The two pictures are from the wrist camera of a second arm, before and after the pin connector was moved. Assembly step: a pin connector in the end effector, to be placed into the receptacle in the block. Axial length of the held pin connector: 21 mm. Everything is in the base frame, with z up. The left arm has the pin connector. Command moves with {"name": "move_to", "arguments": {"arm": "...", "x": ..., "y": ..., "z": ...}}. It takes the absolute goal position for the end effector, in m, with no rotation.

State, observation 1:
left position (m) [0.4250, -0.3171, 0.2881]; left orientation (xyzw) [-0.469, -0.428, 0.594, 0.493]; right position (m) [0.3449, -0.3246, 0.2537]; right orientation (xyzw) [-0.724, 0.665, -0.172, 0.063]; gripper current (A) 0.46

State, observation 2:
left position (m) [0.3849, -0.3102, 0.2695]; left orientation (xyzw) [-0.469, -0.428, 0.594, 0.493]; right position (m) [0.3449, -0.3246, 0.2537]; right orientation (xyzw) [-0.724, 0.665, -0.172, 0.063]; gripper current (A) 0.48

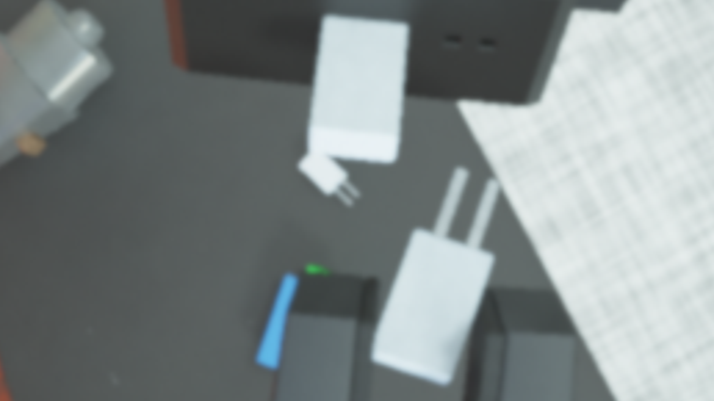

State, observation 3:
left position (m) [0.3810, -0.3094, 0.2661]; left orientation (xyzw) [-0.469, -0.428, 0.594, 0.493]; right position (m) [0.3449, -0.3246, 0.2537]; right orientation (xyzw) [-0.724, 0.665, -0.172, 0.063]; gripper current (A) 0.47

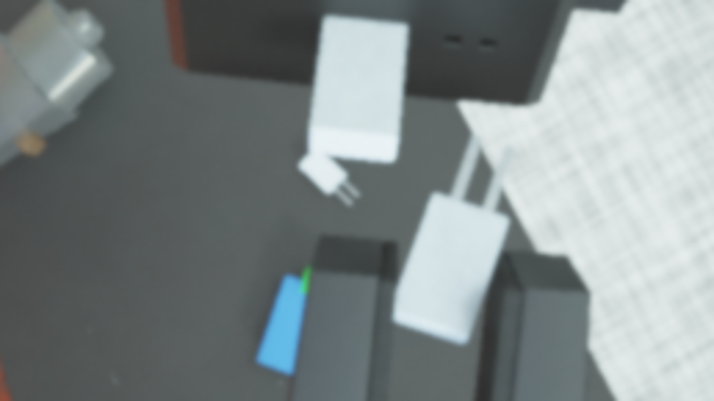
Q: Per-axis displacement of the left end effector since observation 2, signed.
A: [-0.0039, 0.0008, -0.0034]
